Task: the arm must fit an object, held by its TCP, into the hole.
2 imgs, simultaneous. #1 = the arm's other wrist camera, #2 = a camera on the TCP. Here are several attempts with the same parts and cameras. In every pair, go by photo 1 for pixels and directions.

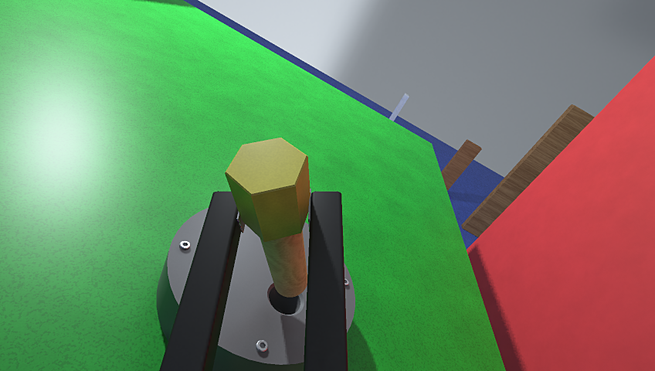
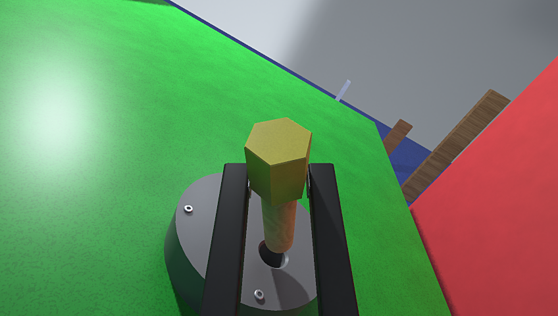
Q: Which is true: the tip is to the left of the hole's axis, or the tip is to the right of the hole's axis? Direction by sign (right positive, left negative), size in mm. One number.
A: -2.9
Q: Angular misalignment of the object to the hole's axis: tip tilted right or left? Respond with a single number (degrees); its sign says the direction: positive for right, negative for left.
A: 17
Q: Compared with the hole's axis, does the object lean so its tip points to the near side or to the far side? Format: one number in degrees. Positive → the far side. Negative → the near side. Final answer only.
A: 28
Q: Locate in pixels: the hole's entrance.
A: (286, 297)

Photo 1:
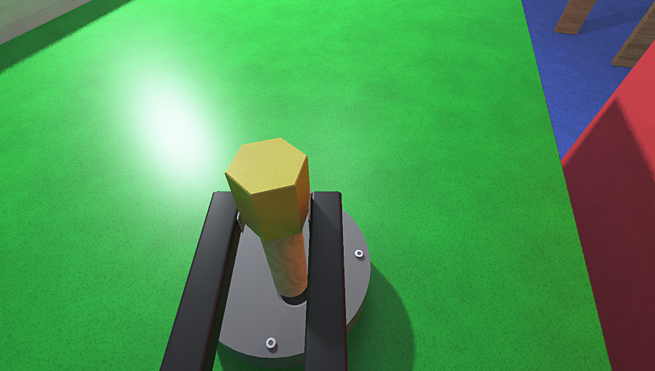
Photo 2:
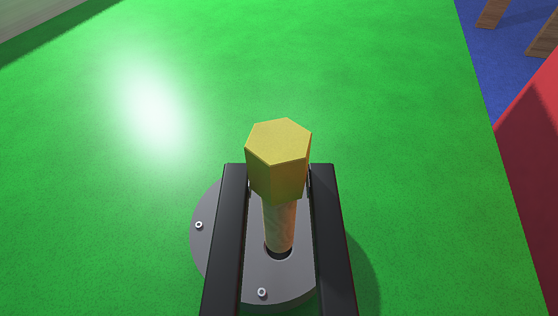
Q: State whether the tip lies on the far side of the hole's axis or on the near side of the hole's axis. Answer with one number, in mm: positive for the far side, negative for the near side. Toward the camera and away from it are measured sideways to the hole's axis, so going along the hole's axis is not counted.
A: -6.1
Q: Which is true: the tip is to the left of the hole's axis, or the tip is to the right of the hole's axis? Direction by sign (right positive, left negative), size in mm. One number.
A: -1.5
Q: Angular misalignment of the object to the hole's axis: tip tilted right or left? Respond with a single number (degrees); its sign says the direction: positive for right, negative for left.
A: 0
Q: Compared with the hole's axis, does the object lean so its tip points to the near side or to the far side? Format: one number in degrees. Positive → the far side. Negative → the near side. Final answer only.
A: 0
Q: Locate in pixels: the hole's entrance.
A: (295, 288)
